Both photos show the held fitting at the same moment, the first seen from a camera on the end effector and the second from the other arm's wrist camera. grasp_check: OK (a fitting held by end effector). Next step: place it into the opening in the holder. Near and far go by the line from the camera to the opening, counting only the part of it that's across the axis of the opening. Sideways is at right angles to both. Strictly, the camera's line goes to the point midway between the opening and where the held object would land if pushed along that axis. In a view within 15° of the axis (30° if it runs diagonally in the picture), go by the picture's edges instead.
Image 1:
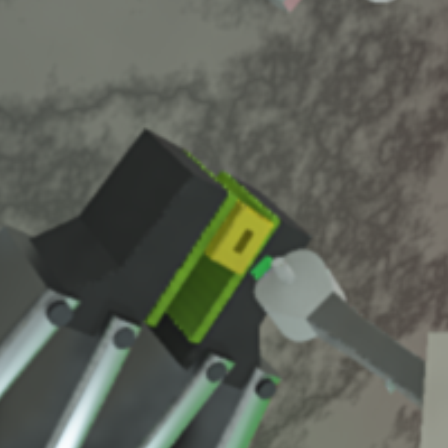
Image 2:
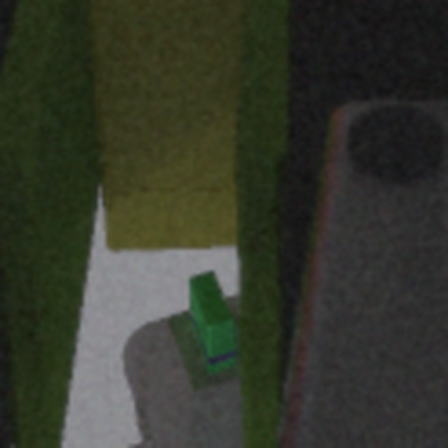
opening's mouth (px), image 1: (243, 241)
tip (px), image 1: (260, 266)
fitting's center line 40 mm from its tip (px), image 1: (405, 372)
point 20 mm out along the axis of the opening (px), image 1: (306, 287)
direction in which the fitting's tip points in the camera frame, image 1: [-0.67, -0.40, 0.63]
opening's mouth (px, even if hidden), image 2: (181, 179)
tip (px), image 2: (210, 297)
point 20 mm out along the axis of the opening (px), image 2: (191, 381)
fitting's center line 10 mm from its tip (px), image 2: (214, 395)
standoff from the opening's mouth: 9.3 mm
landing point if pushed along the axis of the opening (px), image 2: (207, 199)
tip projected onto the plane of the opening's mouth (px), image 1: (233, 245)
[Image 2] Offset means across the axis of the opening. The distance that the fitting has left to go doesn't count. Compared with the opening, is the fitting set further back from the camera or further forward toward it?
Further forward
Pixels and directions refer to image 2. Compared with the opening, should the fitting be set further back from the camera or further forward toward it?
Further back
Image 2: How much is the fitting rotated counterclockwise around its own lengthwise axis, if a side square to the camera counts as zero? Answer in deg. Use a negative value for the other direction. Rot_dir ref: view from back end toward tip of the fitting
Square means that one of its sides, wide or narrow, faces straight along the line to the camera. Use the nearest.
-17
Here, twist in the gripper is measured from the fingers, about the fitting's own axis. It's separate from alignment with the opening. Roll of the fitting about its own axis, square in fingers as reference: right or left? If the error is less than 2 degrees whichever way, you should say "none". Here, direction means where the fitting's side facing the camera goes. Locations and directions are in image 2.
left
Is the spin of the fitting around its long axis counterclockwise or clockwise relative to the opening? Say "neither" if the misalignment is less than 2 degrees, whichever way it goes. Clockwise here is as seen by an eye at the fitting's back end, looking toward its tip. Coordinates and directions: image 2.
clockwise
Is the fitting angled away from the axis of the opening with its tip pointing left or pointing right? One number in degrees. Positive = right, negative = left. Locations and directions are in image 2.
0
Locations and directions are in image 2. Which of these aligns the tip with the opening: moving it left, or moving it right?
left
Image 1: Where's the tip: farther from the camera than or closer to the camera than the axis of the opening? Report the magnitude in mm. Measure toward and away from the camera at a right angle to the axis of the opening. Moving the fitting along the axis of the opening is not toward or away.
closer, 1.5 mm
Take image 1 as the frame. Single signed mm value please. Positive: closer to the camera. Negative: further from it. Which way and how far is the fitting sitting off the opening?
1.5
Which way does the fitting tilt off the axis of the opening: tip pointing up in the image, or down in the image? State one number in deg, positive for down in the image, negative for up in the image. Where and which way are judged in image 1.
0
